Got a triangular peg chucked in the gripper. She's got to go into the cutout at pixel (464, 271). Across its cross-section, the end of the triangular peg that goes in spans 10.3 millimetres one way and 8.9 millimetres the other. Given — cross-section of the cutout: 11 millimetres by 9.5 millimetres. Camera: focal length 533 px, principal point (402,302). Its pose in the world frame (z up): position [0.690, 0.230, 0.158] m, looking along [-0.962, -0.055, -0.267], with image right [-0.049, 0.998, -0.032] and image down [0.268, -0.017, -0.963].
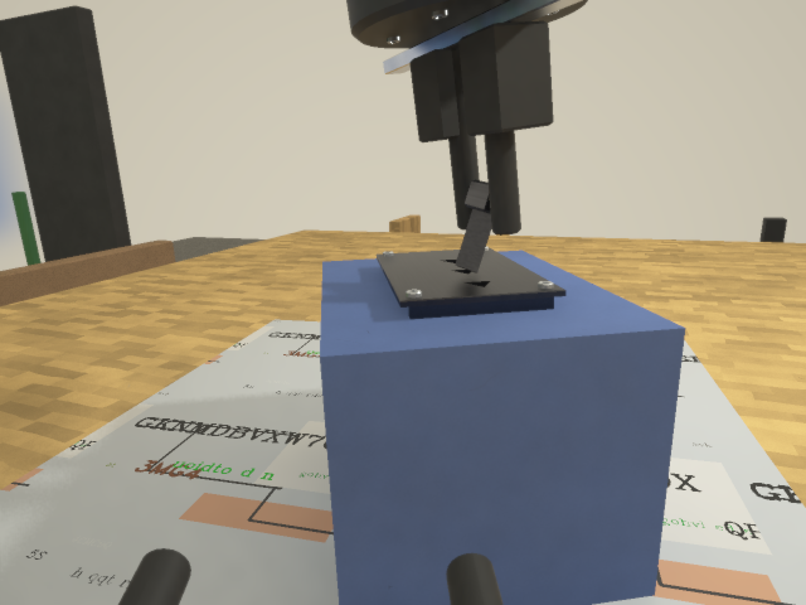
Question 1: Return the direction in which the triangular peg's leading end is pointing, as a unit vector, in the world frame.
[0.07, -0.31, -0.95]
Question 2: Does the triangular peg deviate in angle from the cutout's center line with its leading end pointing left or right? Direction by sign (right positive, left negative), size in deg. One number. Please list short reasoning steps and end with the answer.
Leading end at (469,269)
20 mm back along its center line: (484,221)
If it were straight, that would be at (469,219)
The difference has a component of 15.5 px right
At about 2.58 px/mm, that's 15.5 / 2.58 = 6.0 mm
Its top leans asin(6.0 / 20) = 17° that way, so its leading end points left
So: -17
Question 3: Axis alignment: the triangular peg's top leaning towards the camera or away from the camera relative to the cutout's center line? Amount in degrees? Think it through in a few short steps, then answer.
If it were straight, the triangular peg would be seen about 78° from end-on
It's seen about 84° from end-on
Its top leans 84 - 78 = 6° away from the camera, so its leading end points towards the camera
So: 6° away
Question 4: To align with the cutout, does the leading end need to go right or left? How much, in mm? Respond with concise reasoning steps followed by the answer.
Leading end at (469,269), cutout at (464,271)
Gap along the axis ≈ 2.6 mm
Pushed straight in, it lands at (469,276)
Its miss has a component of 4.5 px right
Scale that way ≈ 2.46 px/mm
Offset = 4.5 / 2.46 = 1.8 mm
So: 1.8 mm left
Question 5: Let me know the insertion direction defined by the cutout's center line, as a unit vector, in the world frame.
[0.00, 0.00, -1.00]
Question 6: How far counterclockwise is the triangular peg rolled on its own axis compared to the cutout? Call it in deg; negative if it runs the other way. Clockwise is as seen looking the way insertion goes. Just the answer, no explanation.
18
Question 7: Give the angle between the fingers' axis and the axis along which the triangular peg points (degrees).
24
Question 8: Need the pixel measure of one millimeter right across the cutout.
2.4
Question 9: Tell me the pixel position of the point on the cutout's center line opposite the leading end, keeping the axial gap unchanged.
(464,265)
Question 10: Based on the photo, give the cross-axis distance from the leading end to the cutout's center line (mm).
9.7
